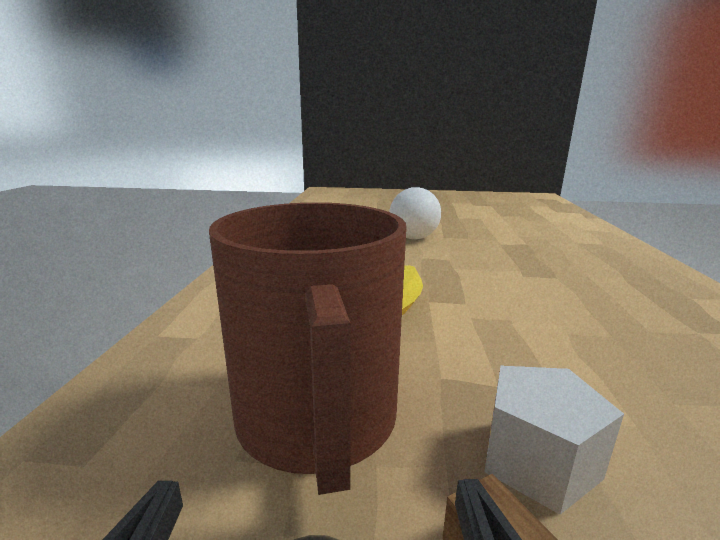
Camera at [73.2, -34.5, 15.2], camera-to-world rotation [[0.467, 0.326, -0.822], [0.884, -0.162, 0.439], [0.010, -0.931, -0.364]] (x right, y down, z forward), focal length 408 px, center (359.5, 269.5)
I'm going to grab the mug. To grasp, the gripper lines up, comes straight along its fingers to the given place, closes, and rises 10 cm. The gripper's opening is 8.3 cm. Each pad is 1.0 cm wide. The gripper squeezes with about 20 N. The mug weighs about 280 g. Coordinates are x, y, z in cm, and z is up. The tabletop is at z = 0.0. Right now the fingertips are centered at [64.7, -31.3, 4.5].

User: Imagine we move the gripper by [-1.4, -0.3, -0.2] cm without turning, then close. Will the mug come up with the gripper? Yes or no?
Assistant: No
